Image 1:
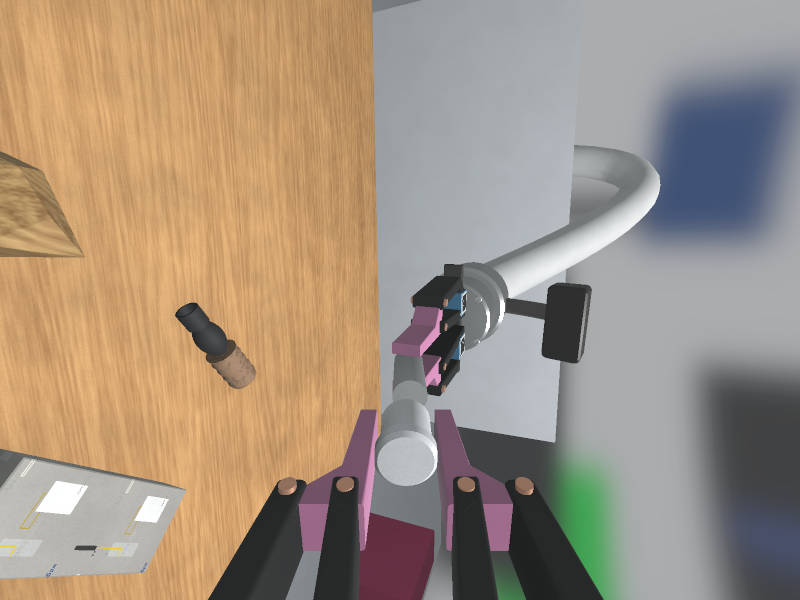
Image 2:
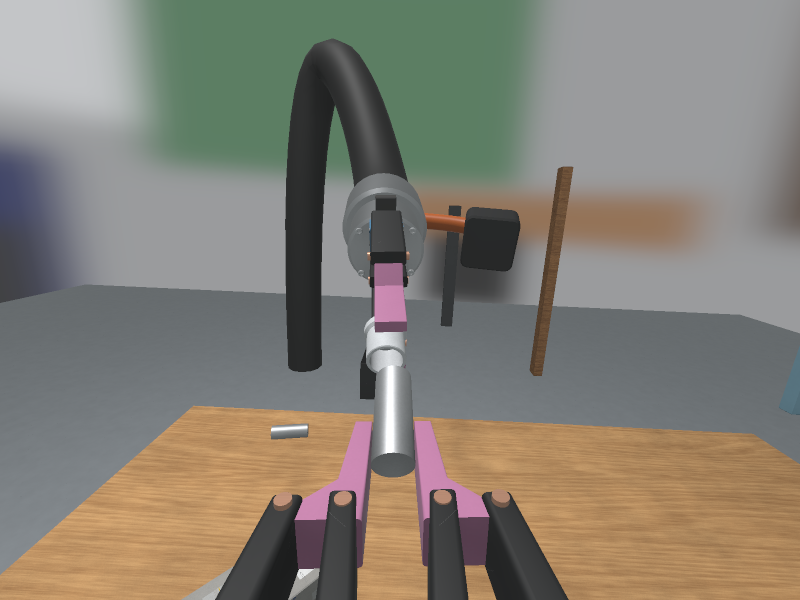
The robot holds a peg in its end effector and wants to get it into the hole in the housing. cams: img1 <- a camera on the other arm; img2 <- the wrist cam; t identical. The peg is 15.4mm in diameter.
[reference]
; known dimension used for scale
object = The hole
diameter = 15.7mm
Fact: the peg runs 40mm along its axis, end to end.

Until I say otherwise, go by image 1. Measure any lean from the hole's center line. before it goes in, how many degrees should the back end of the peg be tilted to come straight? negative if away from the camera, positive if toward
+2°
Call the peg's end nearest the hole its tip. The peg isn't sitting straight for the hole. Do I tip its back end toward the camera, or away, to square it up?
Toward
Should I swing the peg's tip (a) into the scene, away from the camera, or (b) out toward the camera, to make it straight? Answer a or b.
a
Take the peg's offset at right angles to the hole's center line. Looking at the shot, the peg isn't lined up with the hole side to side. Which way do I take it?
Left
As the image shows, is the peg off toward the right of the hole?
Yes
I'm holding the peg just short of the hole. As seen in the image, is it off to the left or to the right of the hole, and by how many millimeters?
To the right, 1.8 mm
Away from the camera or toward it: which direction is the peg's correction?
Away from the camera.
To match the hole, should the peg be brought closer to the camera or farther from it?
Farther
